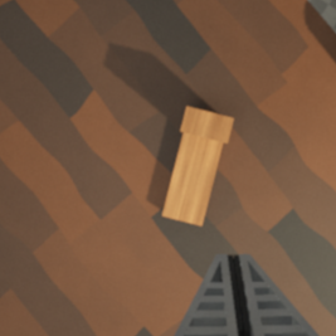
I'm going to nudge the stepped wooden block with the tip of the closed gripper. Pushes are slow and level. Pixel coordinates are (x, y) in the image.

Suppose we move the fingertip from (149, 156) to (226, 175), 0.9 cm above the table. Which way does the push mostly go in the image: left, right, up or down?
right

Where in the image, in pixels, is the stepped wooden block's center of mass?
(199, 151)

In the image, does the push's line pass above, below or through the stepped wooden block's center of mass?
Below it

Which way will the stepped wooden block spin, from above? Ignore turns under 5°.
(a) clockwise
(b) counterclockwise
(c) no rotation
b
